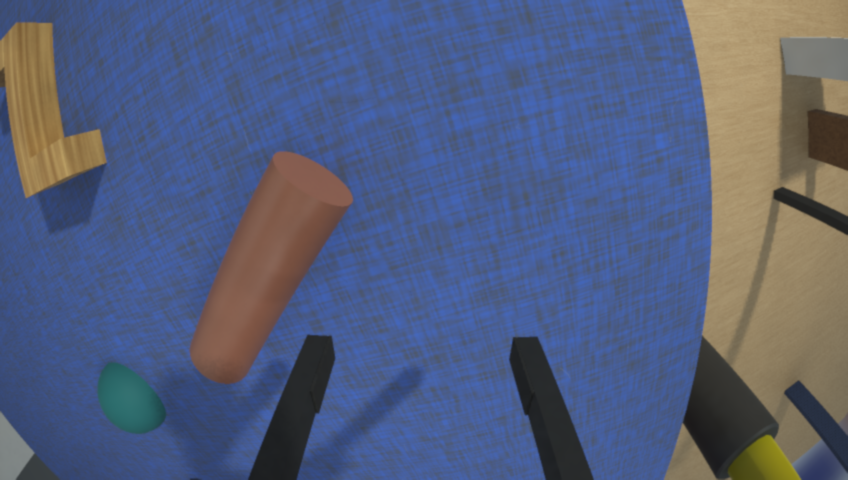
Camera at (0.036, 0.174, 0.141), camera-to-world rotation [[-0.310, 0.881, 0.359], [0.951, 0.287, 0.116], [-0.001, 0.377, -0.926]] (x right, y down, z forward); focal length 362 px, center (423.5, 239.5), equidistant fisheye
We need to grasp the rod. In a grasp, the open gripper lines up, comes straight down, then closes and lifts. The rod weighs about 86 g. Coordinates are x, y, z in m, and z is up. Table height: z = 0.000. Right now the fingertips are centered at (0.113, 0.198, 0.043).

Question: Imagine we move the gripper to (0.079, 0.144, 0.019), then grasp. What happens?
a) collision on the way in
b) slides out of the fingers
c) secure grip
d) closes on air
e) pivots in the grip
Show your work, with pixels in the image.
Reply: Open fingertips: (234, 195) and (394, 192)
Their height above the table: 0.019 m
Way in: clear.
The fingers overlap it by 0.015 m from their tips.
They meet a corner or a slope.
That's too steep for friction to hold.
Answer: b
